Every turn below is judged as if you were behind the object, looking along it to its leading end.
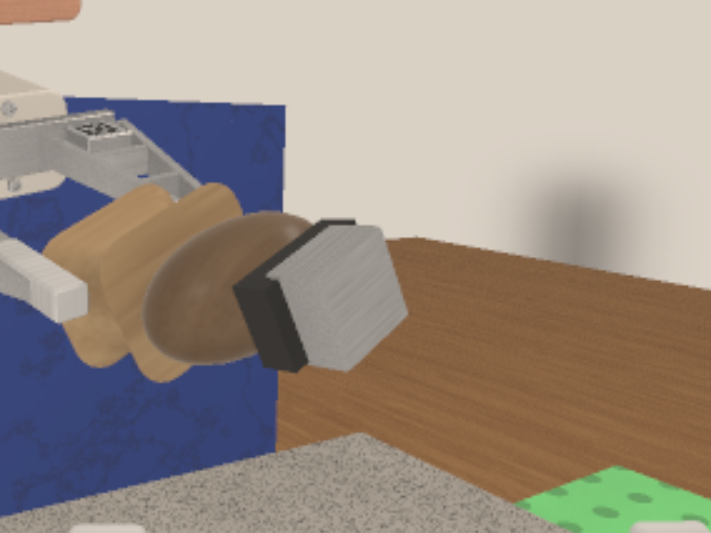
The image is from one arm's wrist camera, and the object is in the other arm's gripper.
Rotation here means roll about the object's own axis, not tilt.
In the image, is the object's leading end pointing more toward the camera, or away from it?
Toward

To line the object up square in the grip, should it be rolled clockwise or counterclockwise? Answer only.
Counterclockwise

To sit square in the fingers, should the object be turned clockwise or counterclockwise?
Counterclockwise
